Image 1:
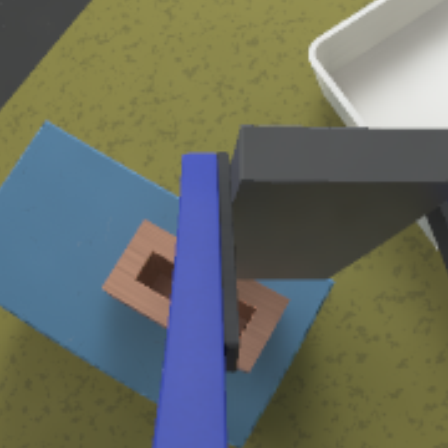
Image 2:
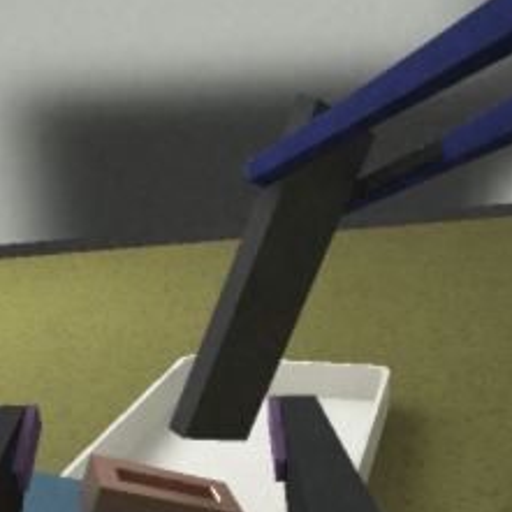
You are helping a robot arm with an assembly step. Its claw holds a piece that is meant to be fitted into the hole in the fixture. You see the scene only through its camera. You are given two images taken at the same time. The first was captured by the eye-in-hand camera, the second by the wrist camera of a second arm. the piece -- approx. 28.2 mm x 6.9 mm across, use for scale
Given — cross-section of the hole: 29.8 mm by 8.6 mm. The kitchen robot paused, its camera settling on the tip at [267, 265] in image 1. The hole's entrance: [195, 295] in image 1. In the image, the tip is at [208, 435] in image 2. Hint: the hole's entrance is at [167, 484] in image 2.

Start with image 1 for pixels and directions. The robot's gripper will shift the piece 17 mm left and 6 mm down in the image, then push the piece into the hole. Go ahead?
Not yet. Roll the piece 28° clockwise, as seen from its back end. Then make that move, and guide it straight in.
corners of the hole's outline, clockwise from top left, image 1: [152, 251], [256, 309], [239, 338], [135, 280]
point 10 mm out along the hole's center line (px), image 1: [195, 290]
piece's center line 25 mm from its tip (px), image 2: [239, 358]
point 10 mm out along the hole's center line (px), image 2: [178, 452]
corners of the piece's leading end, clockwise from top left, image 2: [167, 428], [231, 432], [246, 442], [183, 439]
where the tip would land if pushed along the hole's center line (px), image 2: [195, 472]
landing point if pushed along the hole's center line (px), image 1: [263, 272]

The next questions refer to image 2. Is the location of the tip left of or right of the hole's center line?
right
